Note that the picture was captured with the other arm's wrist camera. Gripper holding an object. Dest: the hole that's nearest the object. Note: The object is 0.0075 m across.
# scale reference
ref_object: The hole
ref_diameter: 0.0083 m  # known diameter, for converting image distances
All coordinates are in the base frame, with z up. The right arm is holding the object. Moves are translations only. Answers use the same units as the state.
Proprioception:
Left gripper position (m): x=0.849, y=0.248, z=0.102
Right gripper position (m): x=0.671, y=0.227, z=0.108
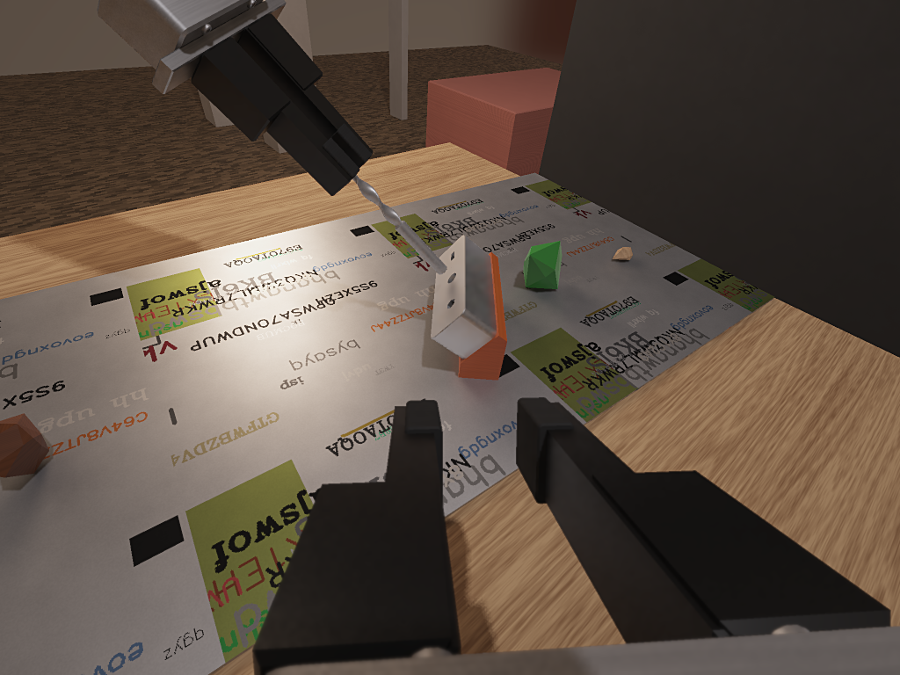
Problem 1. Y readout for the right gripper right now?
0.227 m
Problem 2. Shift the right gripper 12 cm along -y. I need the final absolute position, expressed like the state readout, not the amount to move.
x=0.671, y=0.107, z=0.108
